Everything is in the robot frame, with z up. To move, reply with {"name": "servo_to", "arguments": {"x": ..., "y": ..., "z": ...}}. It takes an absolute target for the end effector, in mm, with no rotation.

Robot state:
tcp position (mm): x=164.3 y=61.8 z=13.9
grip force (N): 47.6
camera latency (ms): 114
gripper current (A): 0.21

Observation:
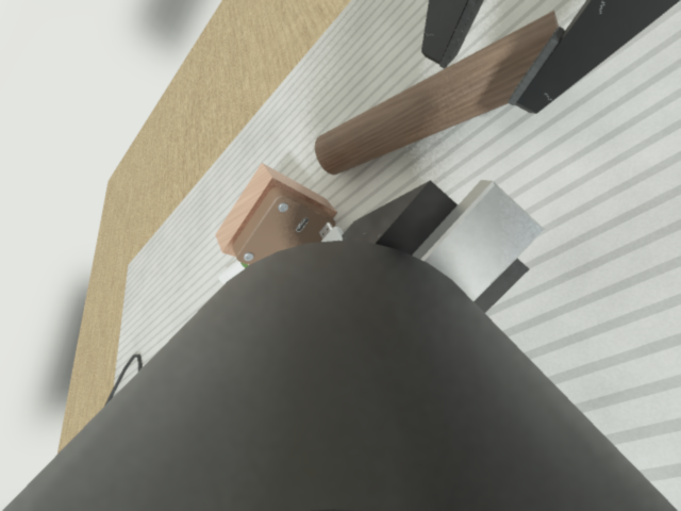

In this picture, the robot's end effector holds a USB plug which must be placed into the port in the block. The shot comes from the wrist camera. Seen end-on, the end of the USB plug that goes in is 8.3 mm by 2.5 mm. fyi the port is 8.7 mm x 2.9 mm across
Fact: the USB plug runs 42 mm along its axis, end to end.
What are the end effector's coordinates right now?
x=164.3 y=61.8 z=13.9
